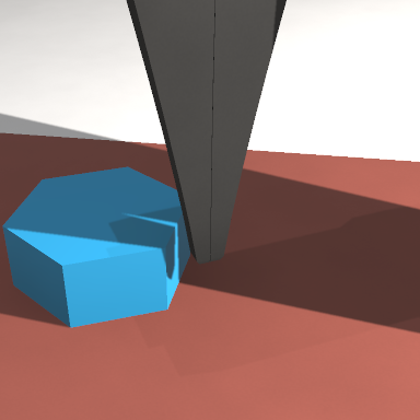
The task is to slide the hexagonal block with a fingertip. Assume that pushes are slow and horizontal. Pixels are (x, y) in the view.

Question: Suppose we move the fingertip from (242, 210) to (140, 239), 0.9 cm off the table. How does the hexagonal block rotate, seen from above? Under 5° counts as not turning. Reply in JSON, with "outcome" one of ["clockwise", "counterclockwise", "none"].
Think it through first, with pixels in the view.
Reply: In the view, it goes mostly left.
The center of mass is at (101, 240). Projected to the push's height, it's at (102, 250).
The push's line passes through the center of mass.
Pushing left, through the center of mass, slides it with almost no turn.
Answer: {"outcome": "none"}
